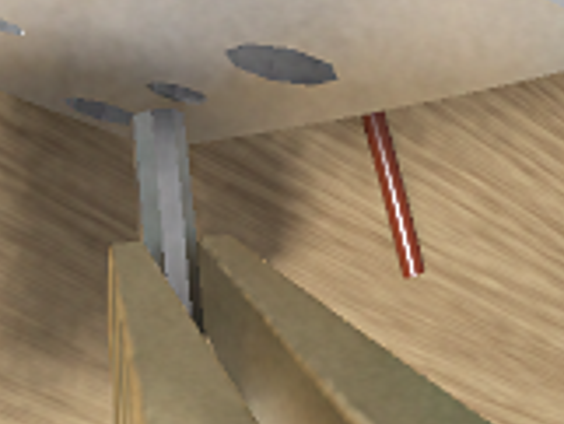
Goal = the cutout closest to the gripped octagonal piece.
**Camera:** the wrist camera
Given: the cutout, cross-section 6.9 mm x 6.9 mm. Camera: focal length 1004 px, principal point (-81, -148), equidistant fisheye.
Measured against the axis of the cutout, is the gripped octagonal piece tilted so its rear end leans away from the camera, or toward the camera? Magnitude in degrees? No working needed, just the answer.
6° toward

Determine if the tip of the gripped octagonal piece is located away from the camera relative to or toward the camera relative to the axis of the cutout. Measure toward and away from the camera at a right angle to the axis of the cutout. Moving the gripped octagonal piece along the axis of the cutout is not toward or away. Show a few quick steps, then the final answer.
Tip at (156, 117), cutout at (177, 93)
Gap along the axis ≈ 2.3 mm
Pushed straight in, it lands at (161, 100)
Its miss has a component of 11.2 px away from the camera
Scale that way ≈ 1.89 px/mm
Offset = 11.2 / 1.89 = 5.9 mm
Final answer: away

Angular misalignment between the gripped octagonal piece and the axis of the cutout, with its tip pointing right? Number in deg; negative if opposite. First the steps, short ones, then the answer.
Tip at (156, 117)
20 mm back along its center line: (170, 268)
If it were straight, that would be at (112, 265)
The difference has a component of 55.9 px right
At about 7.96 px/mm, that's 55.9 / 7.96 = 7.0 mm
Its rear end leans asin(7.0 / 20) = 20° that way, so its tip points left
Final answer: -20

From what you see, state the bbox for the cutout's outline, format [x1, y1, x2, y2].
[150, 83, 204, 102]

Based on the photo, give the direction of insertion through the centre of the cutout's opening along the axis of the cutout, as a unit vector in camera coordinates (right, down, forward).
[0.33, -0.86, 0.39]

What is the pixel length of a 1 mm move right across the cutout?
7.9

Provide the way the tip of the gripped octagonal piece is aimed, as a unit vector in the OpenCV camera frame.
[0.00, -0.83, 0.55]

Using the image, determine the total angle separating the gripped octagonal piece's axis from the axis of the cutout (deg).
21
